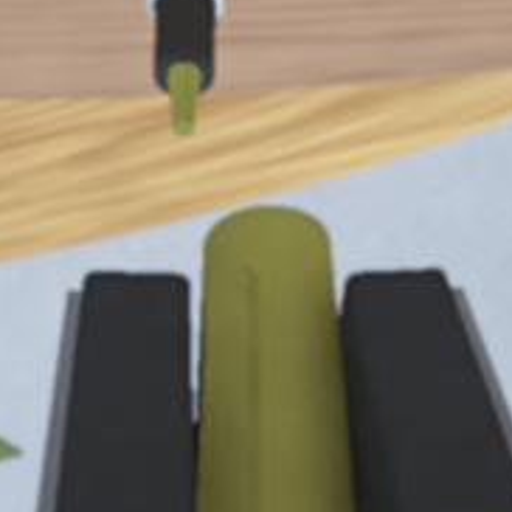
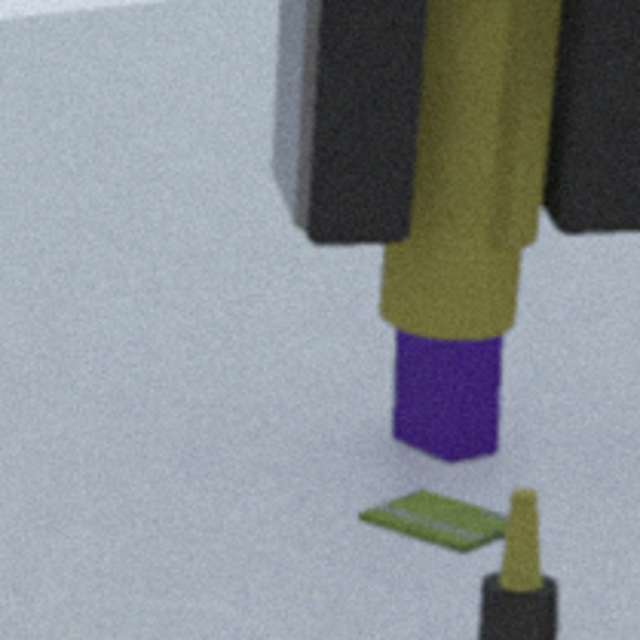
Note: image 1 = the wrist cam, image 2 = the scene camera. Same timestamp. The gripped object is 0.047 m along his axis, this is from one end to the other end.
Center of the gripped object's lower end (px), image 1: (267, 246)
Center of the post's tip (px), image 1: (183, 128)
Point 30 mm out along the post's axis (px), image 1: (179, 339)
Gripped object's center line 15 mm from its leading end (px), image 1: (269, 361)
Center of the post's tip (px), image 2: (524, 492)
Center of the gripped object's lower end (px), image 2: (446, 319)
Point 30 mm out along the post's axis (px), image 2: (537, 200)
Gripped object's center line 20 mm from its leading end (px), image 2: (463, 120)
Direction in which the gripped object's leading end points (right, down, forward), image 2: [-0.02, 0.94, 0.33]
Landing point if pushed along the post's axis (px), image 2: (439, 498)
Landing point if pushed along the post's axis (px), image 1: (258, 125)

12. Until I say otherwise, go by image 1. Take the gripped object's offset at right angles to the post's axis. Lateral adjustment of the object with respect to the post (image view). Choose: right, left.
Left

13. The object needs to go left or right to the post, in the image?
Left

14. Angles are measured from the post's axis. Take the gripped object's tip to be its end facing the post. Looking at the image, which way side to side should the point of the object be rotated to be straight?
Left

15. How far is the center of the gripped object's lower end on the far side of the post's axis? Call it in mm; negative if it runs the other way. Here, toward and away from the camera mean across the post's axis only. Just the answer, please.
-0.2

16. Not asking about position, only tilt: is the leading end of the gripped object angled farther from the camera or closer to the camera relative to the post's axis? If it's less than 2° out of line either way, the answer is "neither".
Farther

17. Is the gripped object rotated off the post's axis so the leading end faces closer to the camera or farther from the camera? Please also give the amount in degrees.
3° farther

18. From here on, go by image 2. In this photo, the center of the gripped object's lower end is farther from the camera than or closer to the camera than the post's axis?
Closer

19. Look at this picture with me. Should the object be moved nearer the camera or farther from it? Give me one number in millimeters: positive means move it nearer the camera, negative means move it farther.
-3.1 mm
